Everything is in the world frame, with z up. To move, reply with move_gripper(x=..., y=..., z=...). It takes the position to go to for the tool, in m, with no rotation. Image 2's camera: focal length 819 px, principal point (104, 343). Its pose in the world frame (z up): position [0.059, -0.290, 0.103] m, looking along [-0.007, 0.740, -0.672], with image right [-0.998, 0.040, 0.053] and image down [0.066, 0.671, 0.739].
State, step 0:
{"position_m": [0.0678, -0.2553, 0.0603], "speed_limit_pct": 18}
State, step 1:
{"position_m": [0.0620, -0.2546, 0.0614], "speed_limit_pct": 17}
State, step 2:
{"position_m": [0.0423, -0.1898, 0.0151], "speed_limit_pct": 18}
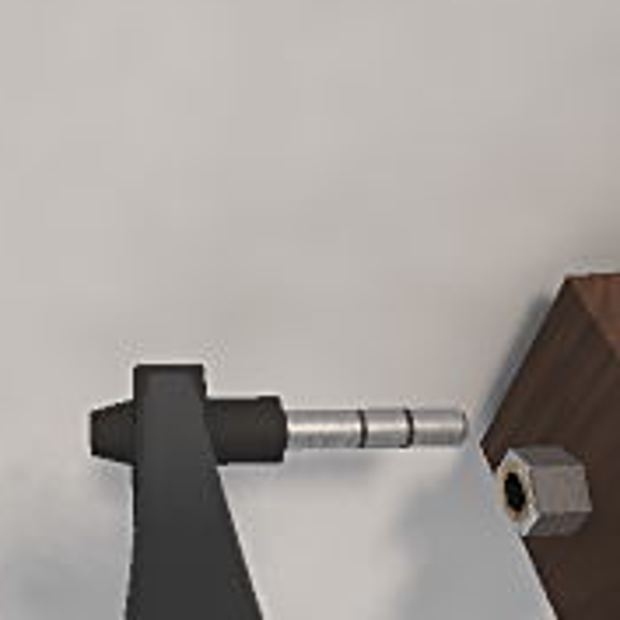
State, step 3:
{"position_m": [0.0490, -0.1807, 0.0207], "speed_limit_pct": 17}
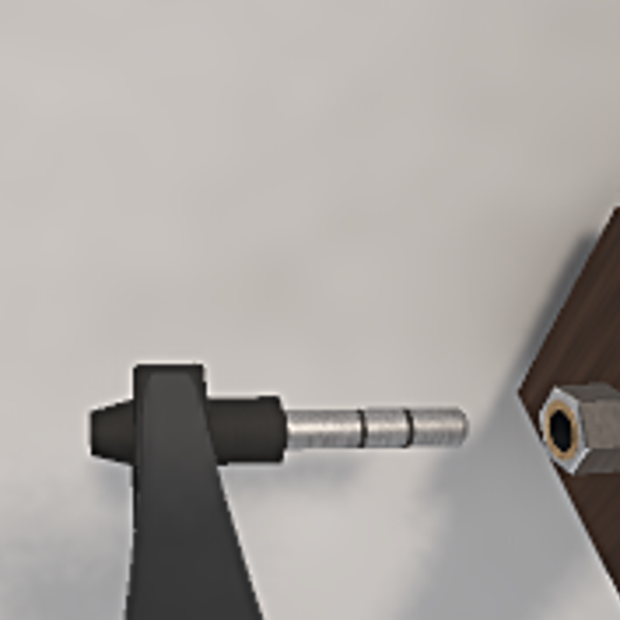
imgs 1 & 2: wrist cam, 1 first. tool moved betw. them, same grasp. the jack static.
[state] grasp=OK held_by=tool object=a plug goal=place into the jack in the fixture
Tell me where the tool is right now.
[0.0490, -0.1807, 0.0207]
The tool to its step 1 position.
move_gripper(x=0.0620, y=-0.2546, z=0.0614)
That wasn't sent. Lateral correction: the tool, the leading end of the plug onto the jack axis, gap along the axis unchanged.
move_gripper(x=0.0490, y=-0.1803, z=0.0224)
